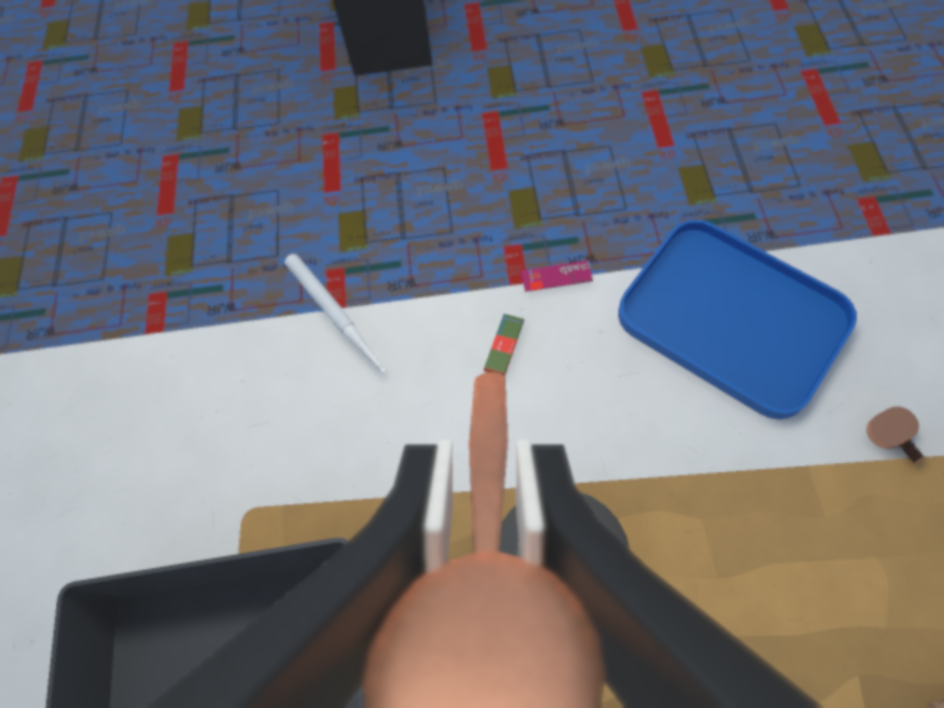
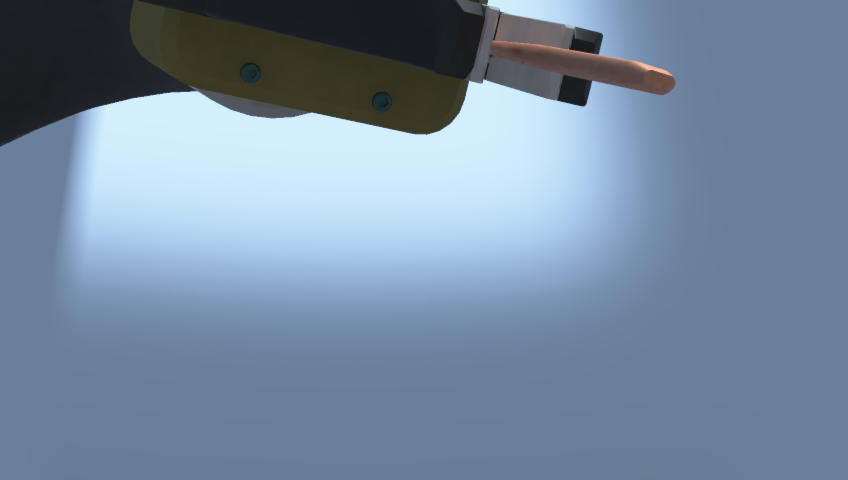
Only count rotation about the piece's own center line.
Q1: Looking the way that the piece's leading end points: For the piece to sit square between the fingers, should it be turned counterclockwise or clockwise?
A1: Clockwise
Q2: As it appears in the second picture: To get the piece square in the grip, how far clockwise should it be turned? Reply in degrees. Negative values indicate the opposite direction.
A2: -3.7
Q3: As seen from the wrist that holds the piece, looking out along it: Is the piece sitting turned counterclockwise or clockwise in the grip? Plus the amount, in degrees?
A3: Counterclockwise, 3.7 deg
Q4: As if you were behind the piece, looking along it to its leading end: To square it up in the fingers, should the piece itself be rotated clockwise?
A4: Yes
